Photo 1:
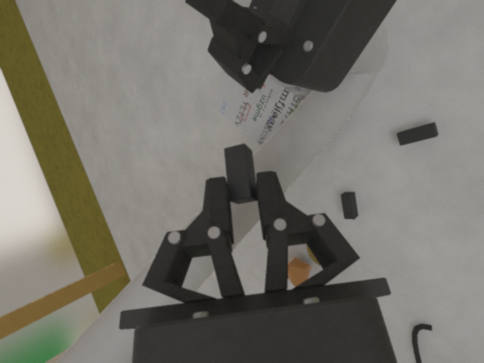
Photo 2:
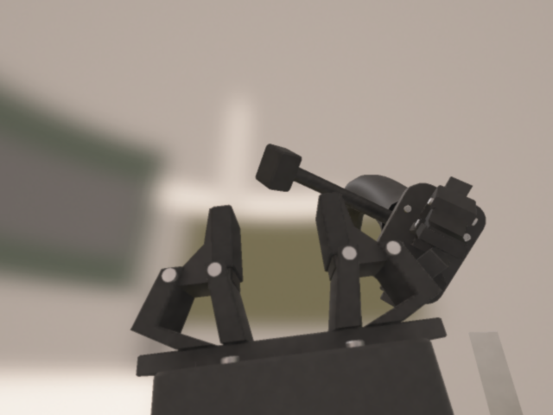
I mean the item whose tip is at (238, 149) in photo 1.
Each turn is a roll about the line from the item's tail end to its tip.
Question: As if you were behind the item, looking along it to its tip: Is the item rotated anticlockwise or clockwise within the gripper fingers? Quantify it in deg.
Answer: anticlockwise, 20 deg
